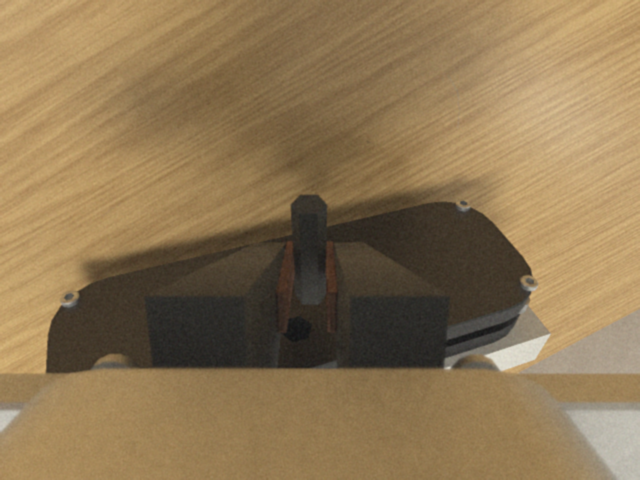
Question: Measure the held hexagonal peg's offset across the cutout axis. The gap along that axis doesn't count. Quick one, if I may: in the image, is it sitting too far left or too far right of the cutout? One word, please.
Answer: right
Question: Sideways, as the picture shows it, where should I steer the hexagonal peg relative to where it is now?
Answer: Further left
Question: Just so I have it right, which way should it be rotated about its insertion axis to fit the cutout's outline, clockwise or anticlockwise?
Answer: Anticlockwise
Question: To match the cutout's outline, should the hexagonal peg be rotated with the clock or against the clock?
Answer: against
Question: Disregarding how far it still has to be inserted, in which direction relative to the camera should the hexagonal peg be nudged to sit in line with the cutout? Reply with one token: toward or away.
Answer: toward
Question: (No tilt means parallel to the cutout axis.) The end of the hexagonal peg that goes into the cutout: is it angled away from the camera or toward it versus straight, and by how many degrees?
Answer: Toward the camera, 2°
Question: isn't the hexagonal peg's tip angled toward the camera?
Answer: yes
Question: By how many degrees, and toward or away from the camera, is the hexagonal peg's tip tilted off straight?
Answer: 2 degrees, toward the camera.
